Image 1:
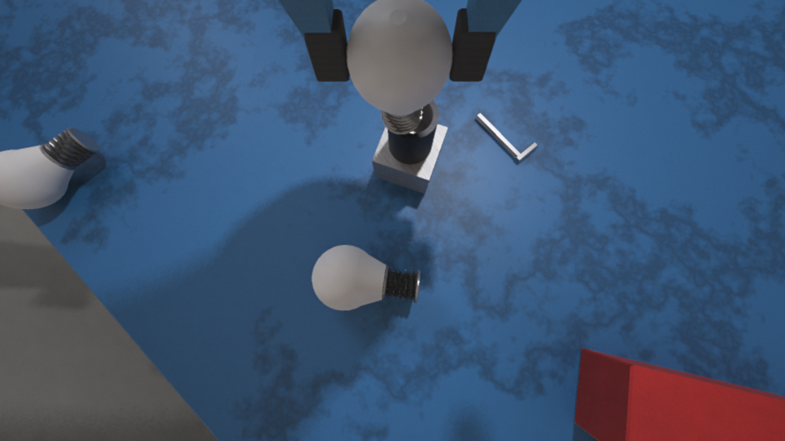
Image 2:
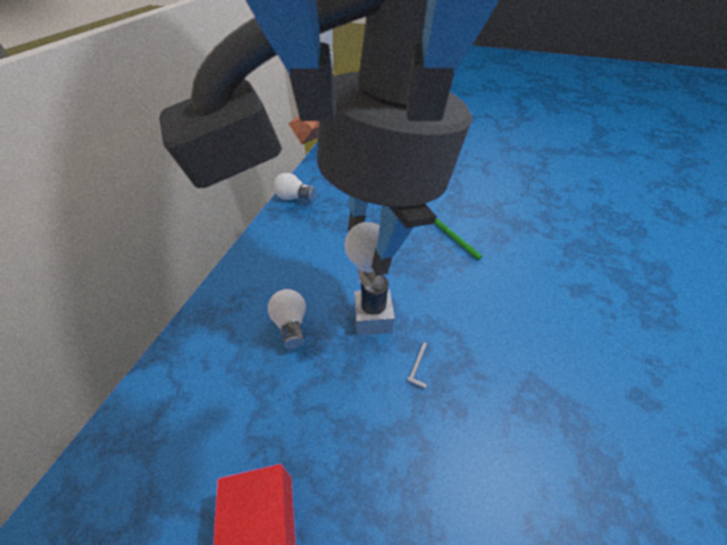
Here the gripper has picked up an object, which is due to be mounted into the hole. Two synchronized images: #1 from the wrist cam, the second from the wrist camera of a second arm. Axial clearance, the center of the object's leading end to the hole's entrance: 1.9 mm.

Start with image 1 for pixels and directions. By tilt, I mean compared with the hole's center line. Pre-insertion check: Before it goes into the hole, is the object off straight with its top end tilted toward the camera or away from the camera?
Its top end is tilted 3° toward the camera.
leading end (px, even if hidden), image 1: x=401, y=116
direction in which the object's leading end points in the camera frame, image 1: [0.05, 0.16, 0.99]
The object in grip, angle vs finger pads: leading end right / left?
right
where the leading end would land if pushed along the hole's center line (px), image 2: x=369, y=280
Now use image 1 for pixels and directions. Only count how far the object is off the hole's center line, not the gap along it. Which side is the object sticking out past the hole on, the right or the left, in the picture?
left
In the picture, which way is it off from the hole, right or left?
left
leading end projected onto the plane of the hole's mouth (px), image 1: x=401, y=119
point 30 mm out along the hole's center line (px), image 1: x=416, y=66
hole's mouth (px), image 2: x=374, y=283
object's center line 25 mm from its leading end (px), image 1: x=400, y=81
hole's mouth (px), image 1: x=412, y=114
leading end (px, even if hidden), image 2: x=369, y=278
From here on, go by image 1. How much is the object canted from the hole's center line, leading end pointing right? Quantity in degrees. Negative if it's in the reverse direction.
2
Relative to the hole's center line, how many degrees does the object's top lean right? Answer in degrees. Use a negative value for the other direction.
-2
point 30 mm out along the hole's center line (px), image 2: x=375, y=257
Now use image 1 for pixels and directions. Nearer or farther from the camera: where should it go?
farther
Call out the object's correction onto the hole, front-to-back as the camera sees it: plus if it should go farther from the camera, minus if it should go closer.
+2.5 mm
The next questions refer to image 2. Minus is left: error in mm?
-4.2 mm
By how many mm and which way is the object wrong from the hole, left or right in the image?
4.2 mm left
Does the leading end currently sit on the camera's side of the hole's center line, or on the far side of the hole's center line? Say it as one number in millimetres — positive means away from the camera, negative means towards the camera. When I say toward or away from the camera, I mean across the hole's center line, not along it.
3.3
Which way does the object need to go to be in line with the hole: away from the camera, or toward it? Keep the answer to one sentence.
It needs to go toward the camera.
